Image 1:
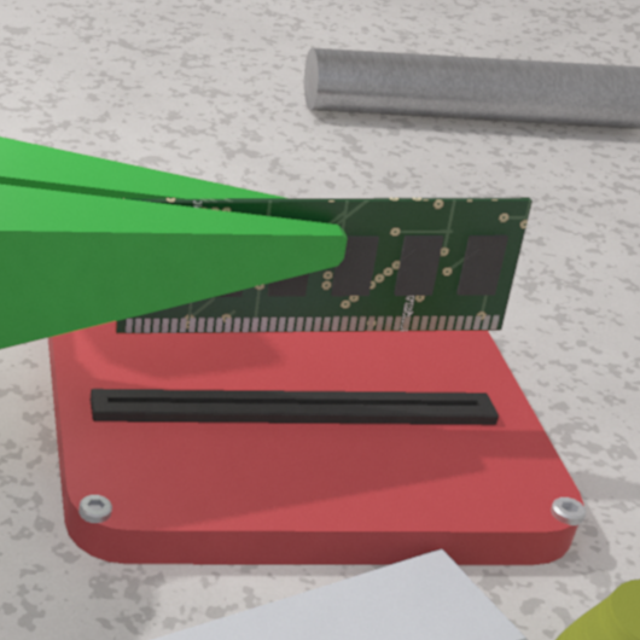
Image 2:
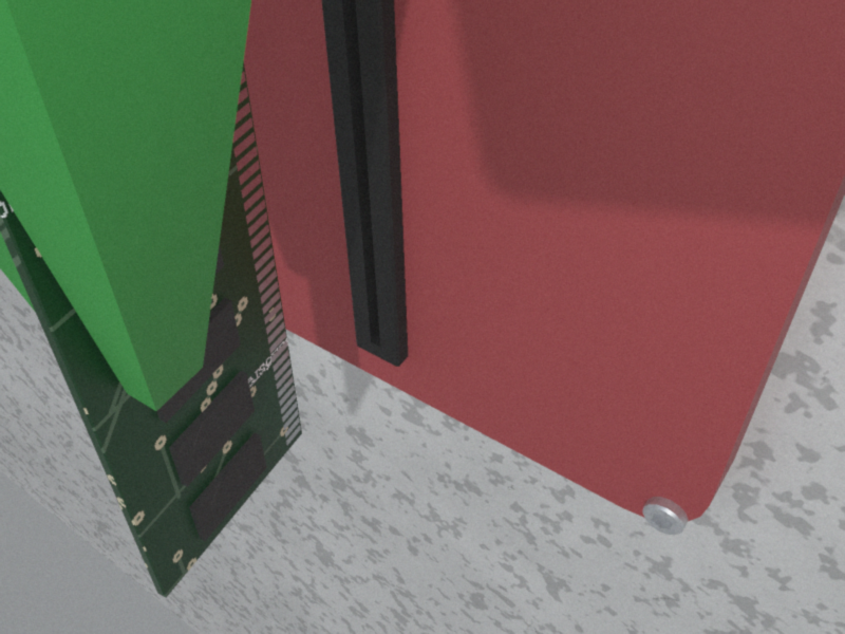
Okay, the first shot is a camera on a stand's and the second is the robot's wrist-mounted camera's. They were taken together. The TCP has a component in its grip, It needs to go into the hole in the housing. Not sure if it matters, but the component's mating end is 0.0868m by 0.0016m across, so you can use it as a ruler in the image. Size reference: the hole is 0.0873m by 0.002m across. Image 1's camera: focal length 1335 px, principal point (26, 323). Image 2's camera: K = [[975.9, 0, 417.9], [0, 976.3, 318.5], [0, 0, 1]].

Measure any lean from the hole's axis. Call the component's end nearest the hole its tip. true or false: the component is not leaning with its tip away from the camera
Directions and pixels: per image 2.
false
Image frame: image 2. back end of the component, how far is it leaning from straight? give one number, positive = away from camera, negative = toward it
-3°
